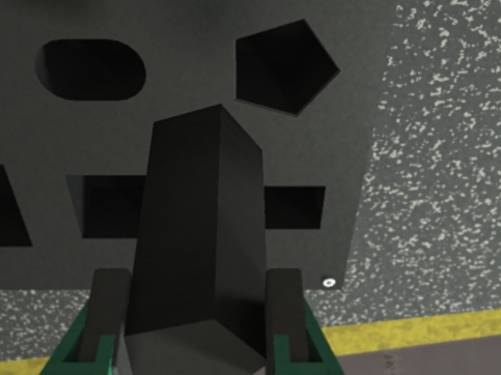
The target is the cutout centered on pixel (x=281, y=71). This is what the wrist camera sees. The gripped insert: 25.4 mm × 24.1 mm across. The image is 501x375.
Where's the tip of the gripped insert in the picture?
(204, 150)
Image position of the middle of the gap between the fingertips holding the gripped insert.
(200, 296)
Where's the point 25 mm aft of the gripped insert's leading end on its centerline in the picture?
(199, 228)
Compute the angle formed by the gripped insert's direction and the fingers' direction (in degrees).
0
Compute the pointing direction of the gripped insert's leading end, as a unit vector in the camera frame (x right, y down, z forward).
[0.00, -0.76, 0.65]
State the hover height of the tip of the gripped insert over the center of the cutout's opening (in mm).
30
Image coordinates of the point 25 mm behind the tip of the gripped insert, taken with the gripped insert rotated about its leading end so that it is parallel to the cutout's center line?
(199, 228)
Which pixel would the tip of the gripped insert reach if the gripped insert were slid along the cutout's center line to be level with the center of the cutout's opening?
(208, 75)
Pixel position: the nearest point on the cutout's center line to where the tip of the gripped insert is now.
(287, 145)
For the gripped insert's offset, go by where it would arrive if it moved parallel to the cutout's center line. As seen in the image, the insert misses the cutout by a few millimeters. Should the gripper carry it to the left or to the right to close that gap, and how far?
To the right, 19 mm
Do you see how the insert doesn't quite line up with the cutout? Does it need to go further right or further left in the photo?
It needs to go further right.
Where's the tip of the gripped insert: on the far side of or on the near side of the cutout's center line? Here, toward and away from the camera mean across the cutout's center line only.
Far side
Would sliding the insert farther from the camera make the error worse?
Yes
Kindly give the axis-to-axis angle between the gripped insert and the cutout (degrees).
0
